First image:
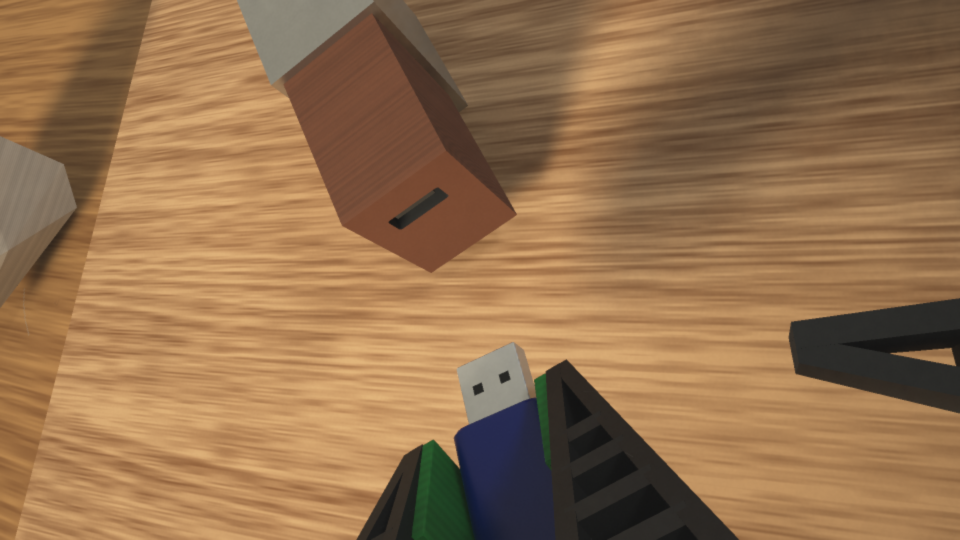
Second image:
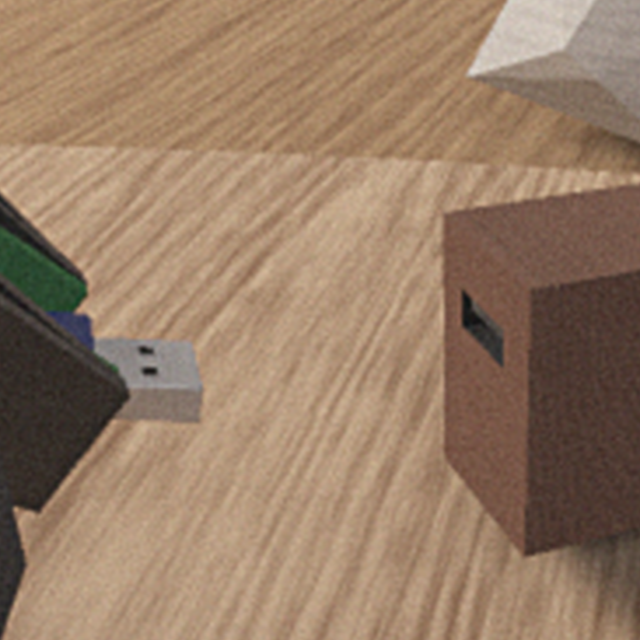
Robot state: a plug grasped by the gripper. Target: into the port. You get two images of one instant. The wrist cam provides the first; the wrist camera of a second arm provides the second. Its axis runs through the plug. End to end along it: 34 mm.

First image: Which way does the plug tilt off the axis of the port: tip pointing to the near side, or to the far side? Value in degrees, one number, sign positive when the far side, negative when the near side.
9
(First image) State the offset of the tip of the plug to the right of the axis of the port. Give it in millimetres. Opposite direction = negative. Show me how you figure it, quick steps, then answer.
Tip at (489, 358), port at (418, 209)
Gap along the axis ≈ 35.1 mm
Pushed straight in, it lands at (417, 209)
Its miss has a component of 1.1 px left
Scale that way ≈ 4.93 px/mm
Offset = 1.1 / 4.93 = 0.2 mm
So: -0.2
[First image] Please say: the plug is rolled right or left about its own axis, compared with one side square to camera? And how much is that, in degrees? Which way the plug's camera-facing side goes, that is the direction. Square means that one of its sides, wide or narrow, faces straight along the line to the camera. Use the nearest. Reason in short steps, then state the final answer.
Across its tip, its midline runs from (461, 371) to (518, 344)
Square to the camera, that would run from (457, 366) to (522, 350)
So it's rolled about 21° left
So: Left, 21°
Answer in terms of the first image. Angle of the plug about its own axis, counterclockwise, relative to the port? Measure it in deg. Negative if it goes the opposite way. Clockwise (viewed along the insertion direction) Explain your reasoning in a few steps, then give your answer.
Across its tip, its midline runs from (461, 371) to (518, 344)
Matched to the port, that would run from (461, 371) to (518, 344)
So it's rolled about 0°
So: 0
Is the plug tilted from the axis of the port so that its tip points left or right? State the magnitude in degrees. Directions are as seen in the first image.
Right, 10°
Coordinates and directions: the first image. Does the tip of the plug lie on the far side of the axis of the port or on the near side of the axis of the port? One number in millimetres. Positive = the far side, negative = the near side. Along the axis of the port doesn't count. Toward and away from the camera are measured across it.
0.0
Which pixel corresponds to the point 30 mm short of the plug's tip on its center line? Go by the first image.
(534, 528)
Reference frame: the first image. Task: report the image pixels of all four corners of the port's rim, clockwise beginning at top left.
(387, 222), (437, 186), (449, 196), (400, 230)
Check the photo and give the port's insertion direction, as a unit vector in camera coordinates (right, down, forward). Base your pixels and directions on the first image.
[-0.41, -0.80, 0.44]
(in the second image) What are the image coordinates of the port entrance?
(481, 327)
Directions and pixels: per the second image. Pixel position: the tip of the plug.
(196, 381)
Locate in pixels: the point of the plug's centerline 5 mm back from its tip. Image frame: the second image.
(152, 379)
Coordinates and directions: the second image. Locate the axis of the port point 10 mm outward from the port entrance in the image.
(404, 342)
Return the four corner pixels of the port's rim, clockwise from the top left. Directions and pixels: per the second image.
(461, 287), (504, 329), (503, 369), (461, 325)
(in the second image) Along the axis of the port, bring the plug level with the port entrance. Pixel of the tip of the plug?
(481, 326)
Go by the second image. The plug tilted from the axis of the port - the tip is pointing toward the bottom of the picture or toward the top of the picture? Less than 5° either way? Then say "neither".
Down
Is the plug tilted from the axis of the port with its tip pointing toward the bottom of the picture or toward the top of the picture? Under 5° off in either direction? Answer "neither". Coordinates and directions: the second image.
Down
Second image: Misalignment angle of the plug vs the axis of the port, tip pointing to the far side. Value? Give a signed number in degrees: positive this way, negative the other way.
-1
